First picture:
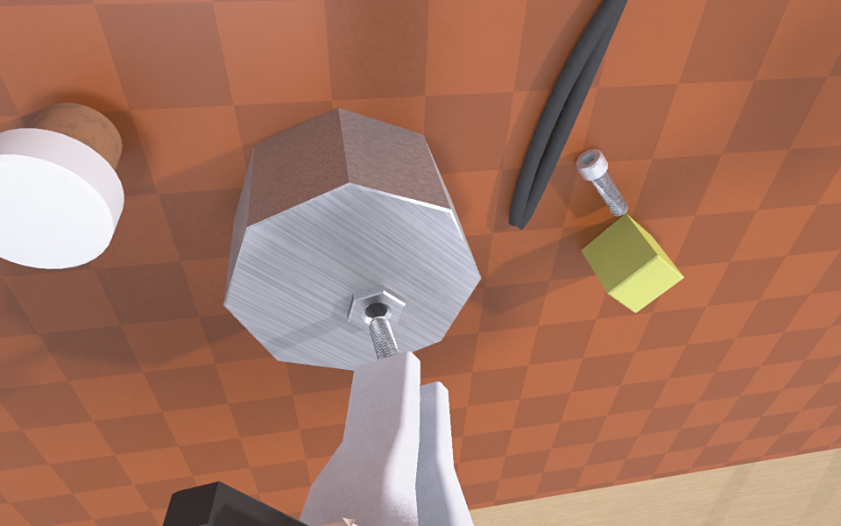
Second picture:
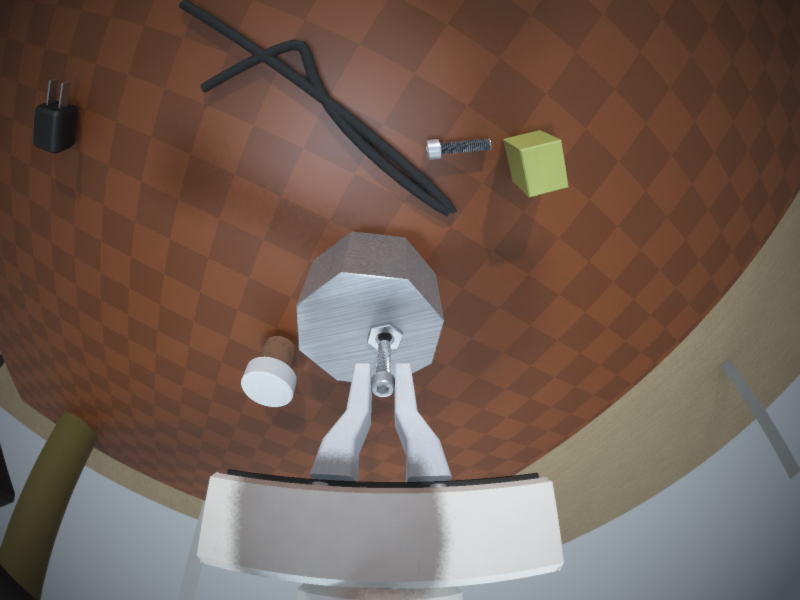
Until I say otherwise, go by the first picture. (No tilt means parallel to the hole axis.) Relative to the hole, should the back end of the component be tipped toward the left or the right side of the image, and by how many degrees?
Toward the left side, 6 degrees
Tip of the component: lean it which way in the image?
Right
